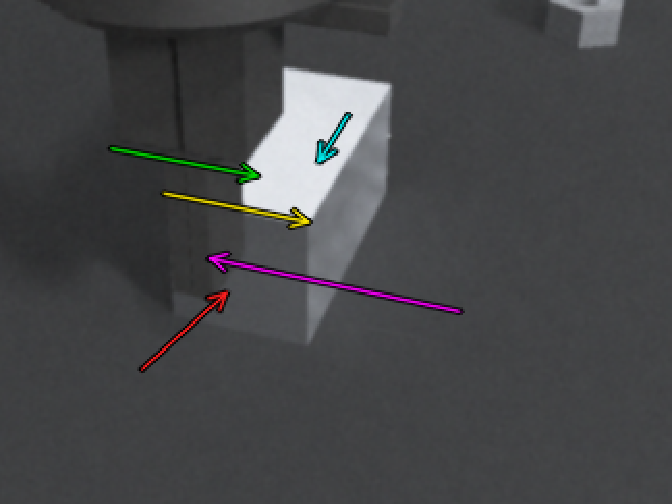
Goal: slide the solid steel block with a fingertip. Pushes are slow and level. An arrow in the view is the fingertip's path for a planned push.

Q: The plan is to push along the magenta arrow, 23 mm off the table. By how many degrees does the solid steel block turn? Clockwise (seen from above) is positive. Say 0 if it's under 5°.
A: 33
